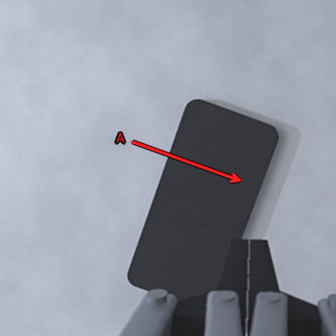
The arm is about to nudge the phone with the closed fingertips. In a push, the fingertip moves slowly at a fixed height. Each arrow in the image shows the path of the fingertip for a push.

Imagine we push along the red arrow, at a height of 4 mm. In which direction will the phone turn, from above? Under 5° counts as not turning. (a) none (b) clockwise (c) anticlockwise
b
